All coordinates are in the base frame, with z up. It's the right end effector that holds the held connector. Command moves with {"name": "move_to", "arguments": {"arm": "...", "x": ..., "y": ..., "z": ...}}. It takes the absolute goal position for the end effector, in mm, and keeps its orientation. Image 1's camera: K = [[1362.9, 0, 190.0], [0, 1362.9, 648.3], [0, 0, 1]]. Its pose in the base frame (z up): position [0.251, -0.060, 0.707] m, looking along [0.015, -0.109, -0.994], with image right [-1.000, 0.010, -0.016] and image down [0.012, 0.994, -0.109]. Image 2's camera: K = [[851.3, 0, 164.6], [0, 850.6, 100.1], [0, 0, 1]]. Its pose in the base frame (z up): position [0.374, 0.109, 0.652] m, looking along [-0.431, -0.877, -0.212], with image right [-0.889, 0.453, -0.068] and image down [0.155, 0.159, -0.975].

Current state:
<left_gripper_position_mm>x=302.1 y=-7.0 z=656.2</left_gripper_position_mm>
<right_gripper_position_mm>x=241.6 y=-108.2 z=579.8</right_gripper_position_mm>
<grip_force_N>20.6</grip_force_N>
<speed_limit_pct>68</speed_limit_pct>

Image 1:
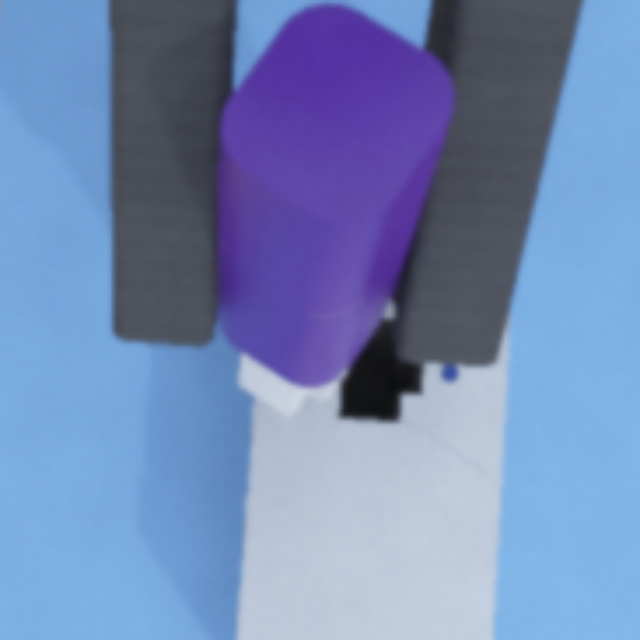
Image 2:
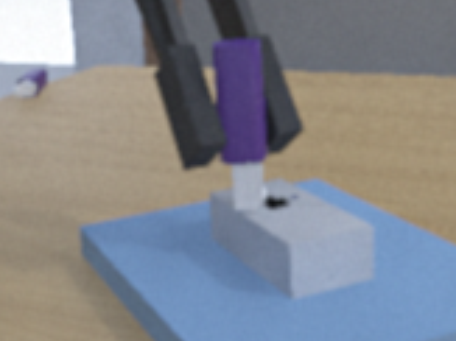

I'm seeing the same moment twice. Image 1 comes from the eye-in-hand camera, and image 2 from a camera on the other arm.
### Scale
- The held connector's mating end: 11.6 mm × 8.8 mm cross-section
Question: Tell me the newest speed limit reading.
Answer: 68%

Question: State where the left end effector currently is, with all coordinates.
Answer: x=302.1 y=-7.0 z=656.2

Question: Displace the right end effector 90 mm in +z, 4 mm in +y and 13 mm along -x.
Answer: {"name": "move_to", "arguments": {"arm": "right", "x": 228.6, "y": -104.2, "z": 669.8}}

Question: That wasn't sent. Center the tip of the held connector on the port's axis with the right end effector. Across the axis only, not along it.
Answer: {"name": "move_to", "arguments": {"arm": "right", "x": 233.0, "y": -107.4, "z": 579.8}}
